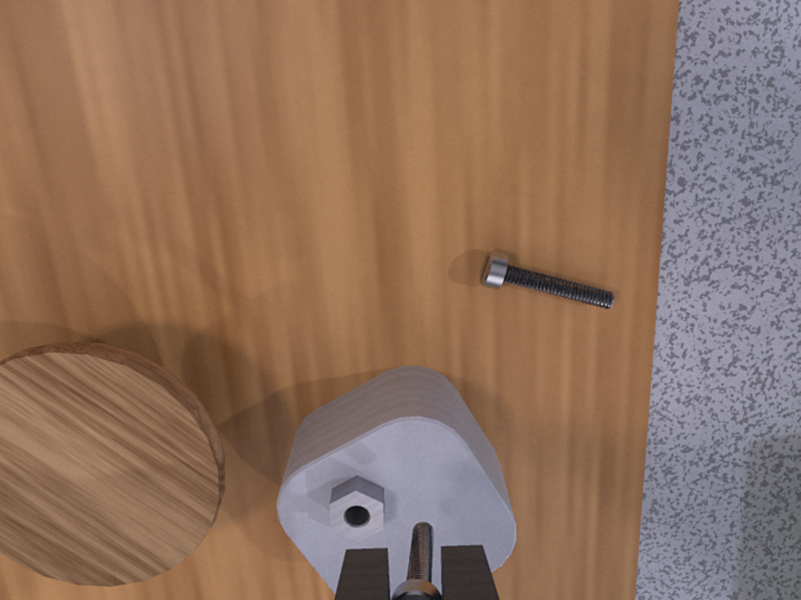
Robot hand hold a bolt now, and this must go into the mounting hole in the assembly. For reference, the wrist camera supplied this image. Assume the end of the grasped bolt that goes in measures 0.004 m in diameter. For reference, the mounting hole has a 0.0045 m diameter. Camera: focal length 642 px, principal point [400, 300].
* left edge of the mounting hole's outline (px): [345, 516]
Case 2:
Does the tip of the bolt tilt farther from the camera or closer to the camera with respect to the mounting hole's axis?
farther
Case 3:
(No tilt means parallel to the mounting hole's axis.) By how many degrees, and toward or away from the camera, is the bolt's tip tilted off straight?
14 degrees, away from the camera.
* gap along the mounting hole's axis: 5 mm
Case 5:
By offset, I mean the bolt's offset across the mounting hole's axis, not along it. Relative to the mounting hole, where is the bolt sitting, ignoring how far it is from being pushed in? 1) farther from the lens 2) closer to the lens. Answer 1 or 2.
2
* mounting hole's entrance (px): [356, 516]
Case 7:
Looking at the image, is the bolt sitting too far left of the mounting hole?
No
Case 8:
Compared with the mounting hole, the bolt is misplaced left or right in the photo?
Right
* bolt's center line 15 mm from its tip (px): [419, 572]
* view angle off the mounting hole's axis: 38°
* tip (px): [423, 531]
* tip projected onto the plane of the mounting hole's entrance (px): [422, 513]
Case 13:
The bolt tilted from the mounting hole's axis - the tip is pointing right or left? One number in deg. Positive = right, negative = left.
5
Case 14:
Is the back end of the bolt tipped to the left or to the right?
left
